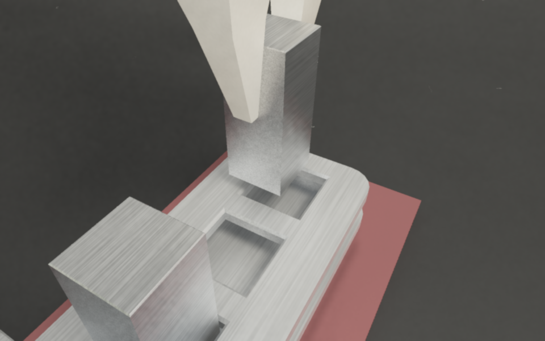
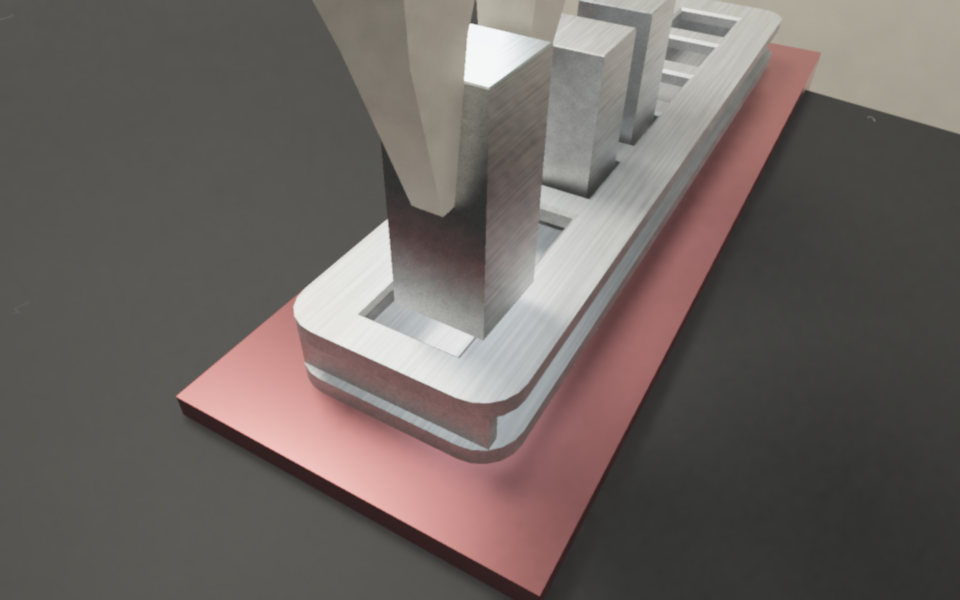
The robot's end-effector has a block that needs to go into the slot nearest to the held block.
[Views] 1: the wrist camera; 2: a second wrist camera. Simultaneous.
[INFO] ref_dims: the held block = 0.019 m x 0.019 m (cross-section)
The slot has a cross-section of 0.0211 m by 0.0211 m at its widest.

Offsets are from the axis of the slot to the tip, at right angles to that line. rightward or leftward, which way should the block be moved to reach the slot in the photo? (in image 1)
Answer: rightward
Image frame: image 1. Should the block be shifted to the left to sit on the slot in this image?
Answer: No
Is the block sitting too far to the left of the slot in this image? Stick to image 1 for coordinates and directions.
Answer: Yes
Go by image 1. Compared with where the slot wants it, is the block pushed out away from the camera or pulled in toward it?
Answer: Pushed out
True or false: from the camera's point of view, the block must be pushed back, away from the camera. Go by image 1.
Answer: False
